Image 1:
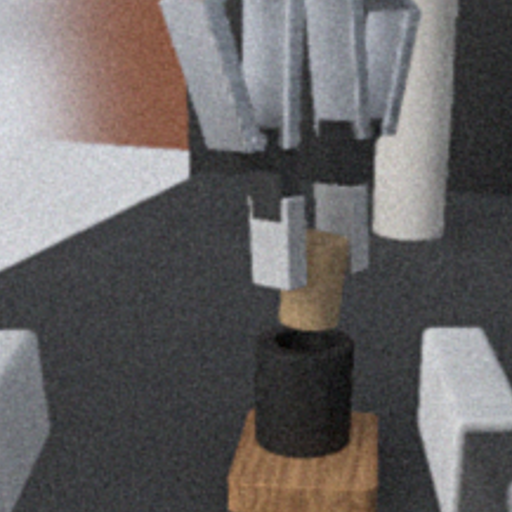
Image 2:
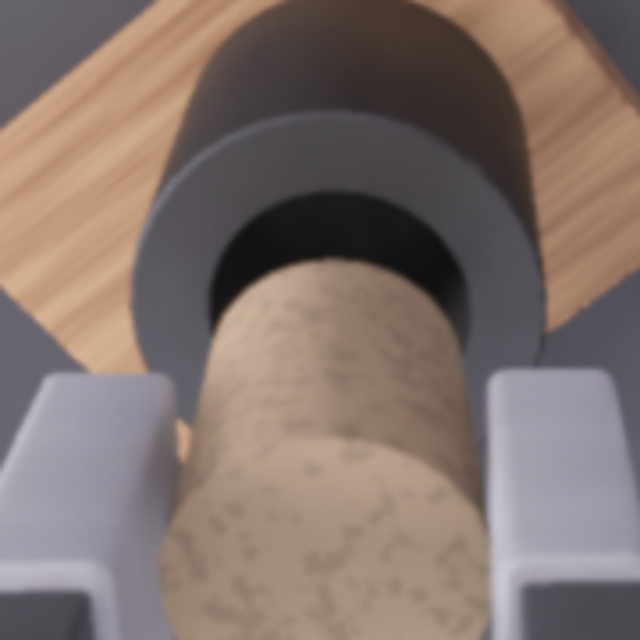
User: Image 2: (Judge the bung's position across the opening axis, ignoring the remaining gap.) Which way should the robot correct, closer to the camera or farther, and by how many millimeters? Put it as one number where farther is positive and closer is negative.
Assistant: -2 mm

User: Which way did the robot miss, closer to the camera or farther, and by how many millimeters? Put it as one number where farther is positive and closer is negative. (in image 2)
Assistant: +2 mm

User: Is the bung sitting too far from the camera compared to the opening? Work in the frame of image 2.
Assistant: Yes

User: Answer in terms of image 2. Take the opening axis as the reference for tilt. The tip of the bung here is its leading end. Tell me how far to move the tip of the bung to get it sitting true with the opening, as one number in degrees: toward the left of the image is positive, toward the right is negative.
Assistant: -2°

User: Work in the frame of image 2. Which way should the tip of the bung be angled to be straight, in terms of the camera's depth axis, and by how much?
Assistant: Away from the camera, 3°
